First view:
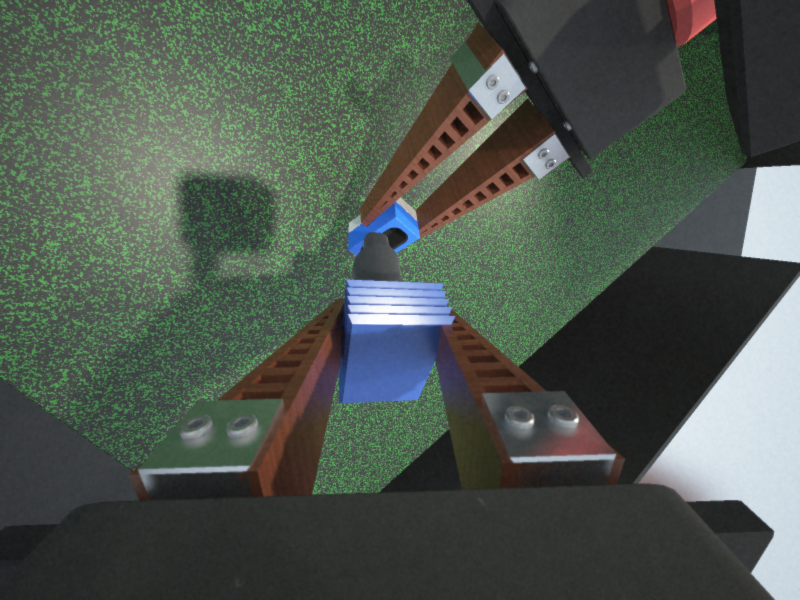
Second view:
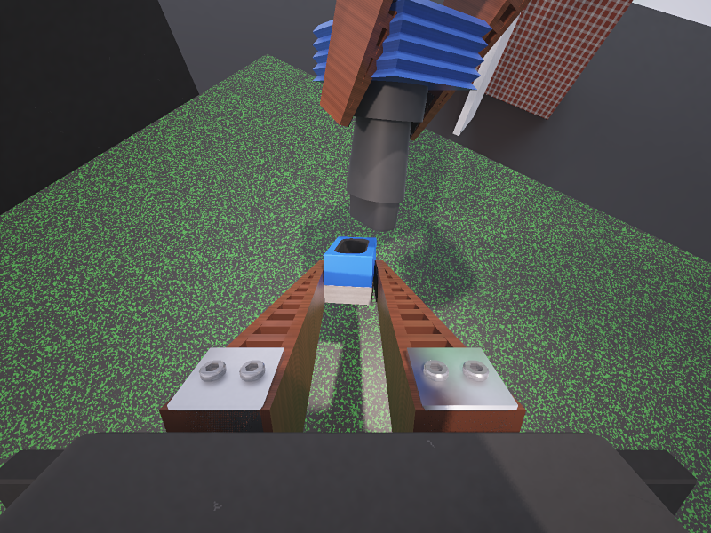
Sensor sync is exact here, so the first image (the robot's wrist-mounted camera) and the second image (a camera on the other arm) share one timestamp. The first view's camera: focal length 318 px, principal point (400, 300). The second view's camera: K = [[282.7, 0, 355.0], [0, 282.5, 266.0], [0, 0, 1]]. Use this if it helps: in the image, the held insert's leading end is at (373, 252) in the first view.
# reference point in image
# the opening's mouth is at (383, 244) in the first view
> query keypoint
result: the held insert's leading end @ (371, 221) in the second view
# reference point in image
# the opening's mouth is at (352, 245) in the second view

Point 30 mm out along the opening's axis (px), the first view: (386, 284)
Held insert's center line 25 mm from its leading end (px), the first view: (377, 282)
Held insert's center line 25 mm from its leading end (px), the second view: (377, 168)
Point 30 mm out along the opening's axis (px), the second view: (353, 184)
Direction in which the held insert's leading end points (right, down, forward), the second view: [-0.08, 0.87, 0.48]
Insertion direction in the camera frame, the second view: [-0.01, 0.95, 0.32]
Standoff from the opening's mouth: 12.5 mm
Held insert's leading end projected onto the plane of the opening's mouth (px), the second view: (370, 245)
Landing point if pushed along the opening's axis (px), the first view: (372, 236)

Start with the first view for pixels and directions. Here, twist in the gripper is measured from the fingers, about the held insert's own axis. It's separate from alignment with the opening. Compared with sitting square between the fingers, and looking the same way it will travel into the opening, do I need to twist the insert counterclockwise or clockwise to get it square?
counterclockwise

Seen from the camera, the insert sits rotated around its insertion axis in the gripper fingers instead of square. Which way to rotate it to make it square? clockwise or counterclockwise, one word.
counterclockwise

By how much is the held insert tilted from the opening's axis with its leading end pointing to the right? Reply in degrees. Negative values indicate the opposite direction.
-4

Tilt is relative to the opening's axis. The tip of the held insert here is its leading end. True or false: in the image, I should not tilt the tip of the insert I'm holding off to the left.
True

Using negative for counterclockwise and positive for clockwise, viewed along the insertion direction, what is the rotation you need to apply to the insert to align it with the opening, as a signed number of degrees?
+39°

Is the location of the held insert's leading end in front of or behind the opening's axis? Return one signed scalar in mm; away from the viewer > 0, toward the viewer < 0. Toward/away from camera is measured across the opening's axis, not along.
-6.7

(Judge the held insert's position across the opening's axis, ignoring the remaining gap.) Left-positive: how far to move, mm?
-6.1 mm

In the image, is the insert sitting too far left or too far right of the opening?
Left

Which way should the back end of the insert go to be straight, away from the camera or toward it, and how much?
Away from the camera, 10 degrees.

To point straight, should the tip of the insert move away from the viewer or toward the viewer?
toward

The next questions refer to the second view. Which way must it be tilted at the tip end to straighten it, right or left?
right

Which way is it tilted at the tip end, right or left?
left
